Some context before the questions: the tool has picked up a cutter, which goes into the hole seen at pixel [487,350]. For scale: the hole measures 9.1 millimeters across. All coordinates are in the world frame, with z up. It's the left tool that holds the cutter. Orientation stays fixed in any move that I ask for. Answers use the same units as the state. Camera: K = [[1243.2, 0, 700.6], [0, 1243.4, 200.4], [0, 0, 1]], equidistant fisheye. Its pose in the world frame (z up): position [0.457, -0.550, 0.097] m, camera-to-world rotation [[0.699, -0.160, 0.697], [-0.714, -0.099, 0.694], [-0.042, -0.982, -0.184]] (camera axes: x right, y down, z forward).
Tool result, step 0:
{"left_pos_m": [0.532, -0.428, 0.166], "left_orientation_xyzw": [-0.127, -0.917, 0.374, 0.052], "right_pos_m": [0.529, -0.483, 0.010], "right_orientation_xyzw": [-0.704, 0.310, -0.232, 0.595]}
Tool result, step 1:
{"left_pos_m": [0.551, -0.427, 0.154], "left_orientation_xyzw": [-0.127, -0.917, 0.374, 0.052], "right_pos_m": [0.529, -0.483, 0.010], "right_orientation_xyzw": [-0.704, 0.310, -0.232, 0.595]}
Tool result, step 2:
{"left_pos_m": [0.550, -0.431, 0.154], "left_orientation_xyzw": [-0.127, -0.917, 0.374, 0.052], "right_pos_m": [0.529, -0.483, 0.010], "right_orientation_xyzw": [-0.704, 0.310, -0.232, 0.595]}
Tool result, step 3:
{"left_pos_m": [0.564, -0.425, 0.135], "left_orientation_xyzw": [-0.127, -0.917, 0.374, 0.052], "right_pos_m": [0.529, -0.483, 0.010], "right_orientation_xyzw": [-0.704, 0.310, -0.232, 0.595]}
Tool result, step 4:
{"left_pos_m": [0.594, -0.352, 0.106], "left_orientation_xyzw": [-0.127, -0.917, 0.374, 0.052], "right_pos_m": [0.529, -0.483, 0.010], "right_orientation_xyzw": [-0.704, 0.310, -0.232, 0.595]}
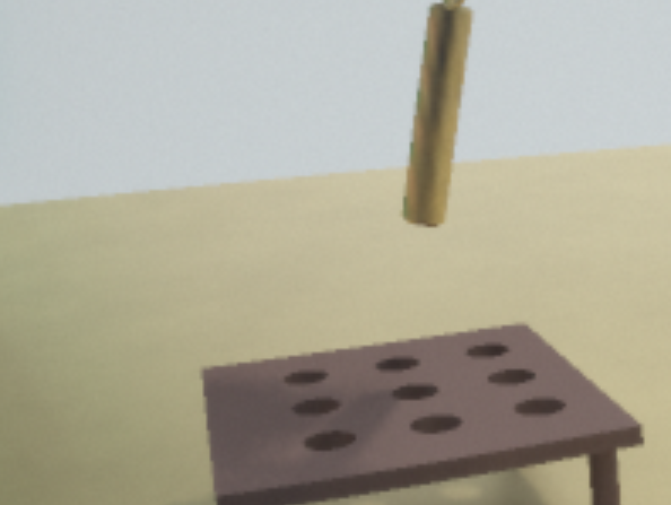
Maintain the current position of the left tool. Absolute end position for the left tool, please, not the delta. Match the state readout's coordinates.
[0.594, -0.352, 0.106]
